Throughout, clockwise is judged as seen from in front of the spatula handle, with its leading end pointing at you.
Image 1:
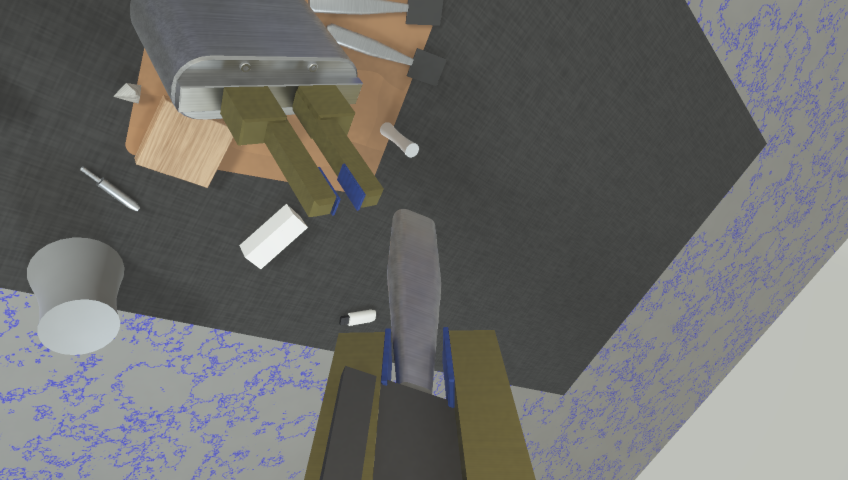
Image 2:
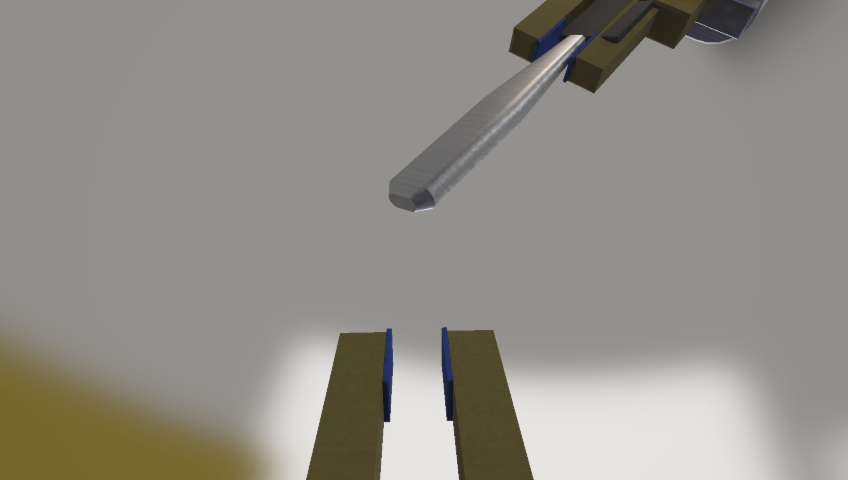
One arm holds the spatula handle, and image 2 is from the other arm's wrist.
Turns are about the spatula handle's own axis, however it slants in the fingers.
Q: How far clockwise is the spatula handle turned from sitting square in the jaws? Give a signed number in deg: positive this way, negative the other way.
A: -24
